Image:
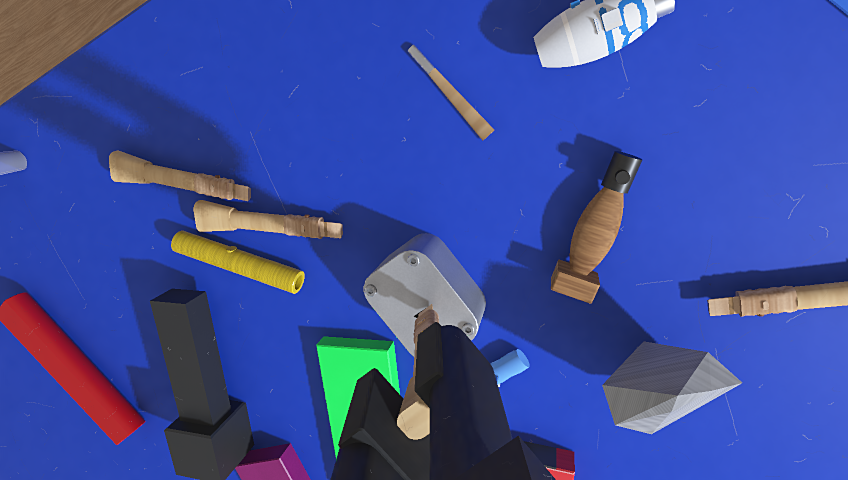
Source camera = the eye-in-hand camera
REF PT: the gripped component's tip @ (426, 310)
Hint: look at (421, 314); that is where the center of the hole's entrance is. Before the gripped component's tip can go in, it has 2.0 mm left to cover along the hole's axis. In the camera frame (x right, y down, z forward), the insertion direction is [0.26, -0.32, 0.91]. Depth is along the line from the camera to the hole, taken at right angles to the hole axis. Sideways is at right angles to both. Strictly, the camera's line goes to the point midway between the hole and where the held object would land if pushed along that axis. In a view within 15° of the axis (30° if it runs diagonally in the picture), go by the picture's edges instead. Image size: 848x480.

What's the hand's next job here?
Swing the gripped component's tail end 10° left and 13° to the far side, pivoting on its tip. Move the gripped component 1.1 mm left and 4.0 mm to the far side. Then push it straight in.
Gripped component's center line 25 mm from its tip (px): (426, 335)
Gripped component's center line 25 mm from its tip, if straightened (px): (409, 341)
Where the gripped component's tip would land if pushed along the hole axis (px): (428, 308)
